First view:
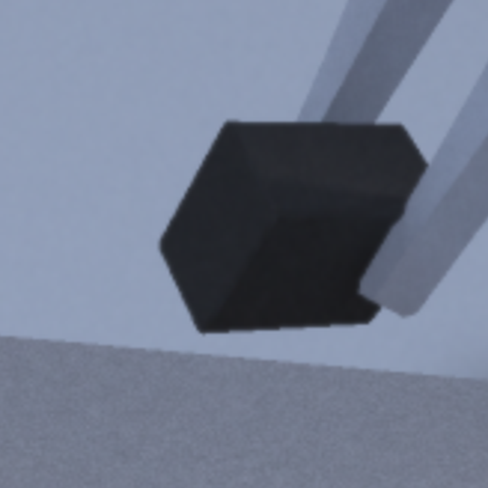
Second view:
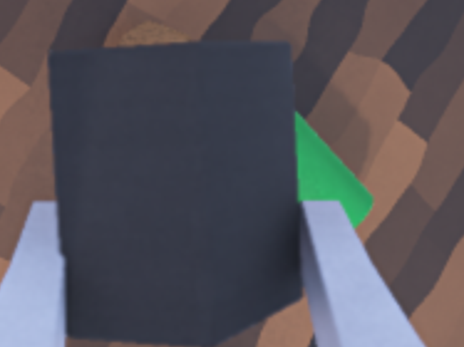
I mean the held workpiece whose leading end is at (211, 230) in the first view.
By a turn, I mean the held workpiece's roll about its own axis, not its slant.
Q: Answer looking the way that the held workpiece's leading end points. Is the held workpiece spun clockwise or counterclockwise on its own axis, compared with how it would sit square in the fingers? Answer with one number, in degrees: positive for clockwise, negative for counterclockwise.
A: -30
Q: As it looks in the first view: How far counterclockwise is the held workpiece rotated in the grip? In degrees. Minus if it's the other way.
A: -30
